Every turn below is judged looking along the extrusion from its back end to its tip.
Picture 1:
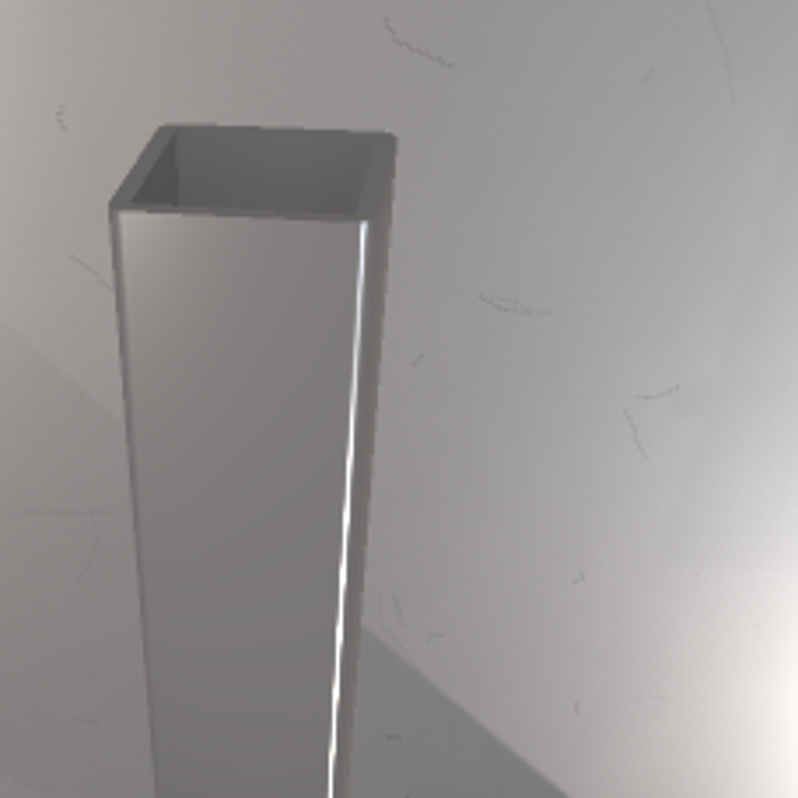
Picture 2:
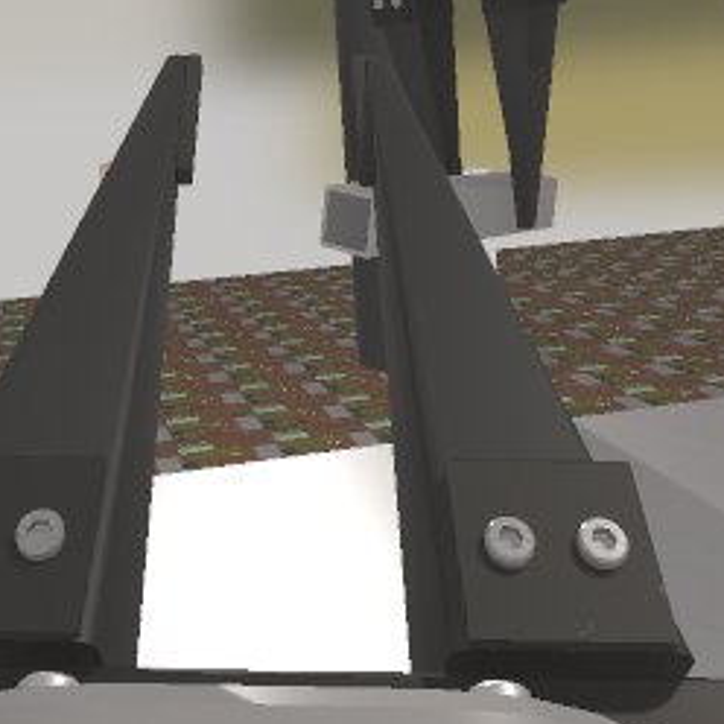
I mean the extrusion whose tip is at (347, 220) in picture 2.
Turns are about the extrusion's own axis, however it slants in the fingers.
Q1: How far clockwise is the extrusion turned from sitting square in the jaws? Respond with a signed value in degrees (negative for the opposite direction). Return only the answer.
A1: -9
